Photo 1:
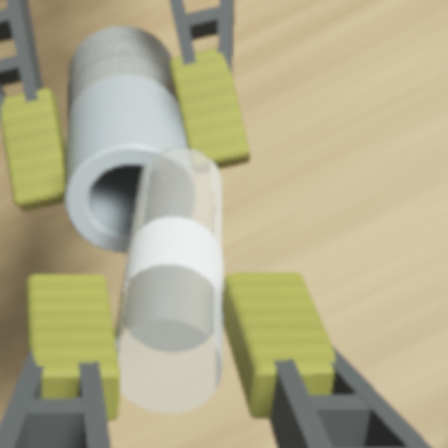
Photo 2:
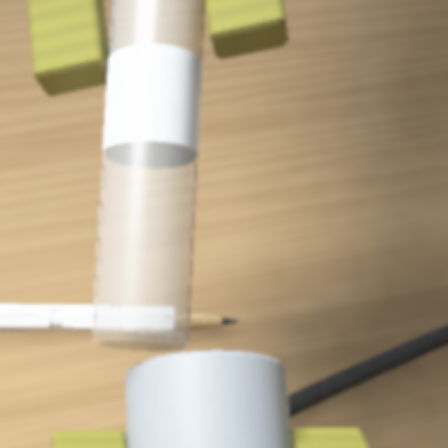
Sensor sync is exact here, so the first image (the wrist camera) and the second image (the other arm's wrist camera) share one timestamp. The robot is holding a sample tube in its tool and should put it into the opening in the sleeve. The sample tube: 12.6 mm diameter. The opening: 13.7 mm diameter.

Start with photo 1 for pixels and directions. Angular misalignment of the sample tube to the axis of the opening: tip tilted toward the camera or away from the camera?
Away

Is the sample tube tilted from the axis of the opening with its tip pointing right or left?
Right

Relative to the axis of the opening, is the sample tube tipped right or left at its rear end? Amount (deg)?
6° left

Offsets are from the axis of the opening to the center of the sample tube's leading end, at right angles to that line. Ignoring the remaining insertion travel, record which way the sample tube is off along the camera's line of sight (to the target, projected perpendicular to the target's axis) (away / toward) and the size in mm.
Toward, 4.4 mm
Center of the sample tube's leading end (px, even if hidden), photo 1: [180, 182]
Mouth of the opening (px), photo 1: [130, 202]
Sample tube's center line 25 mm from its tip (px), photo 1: [174, 257]
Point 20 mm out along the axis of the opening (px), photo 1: [136, 277]
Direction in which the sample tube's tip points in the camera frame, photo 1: [0.16, -0.39, 0.91]
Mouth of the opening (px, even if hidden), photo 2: [204, 371]
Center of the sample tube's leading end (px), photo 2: [140, 345]
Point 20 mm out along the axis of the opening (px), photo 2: [196, 231]
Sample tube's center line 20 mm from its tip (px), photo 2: [148, 196]
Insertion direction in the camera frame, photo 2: [0.01, 0.95, -0.31]
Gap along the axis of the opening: 2.7 mm
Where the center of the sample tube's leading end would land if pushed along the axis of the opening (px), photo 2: [140, 365]
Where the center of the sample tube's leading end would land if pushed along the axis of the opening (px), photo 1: [179, 173]
